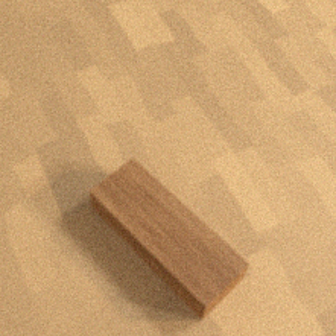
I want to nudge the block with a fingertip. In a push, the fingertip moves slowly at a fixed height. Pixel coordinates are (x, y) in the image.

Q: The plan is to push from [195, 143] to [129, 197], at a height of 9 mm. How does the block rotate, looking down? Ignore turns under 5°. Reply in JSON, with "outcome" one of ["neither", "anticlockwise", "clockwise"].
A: {"outcome": "anticlockwise"}
